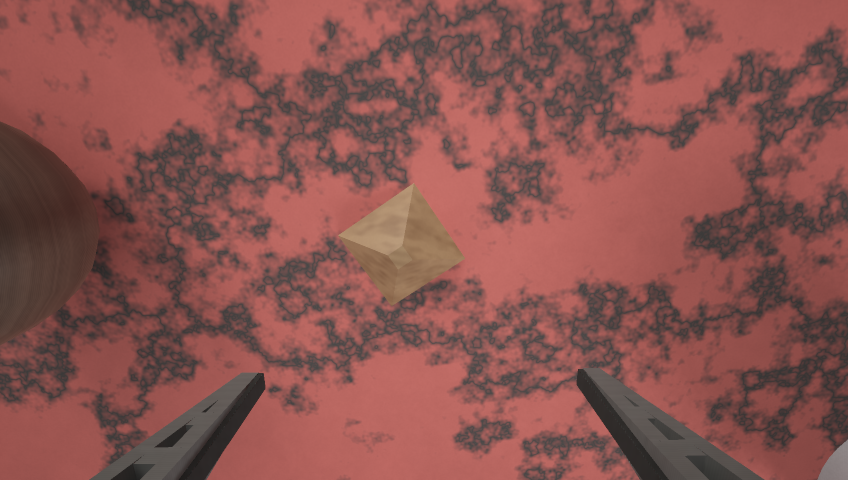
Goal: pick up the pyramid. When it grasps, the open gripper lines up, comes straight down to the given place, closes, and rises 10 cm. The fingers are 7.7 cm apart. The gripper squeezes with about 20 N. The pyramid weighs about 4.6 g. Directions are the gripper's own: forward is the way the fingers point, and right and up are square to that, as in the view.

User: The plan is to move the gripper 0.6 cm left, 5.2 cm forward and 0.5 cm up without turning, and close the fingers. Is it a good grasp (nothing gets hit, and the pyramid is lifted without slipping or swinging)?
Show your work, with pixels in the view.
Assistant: Open fingertips: (306, 285) and (504, 283)
Their height above the table: 0.4 cm
Way in: clear.
The fingers overlap it by 0.5 cm from their tips.
They meet a corner or a slope.
That's too steep for friction to hold.
Answer: No.
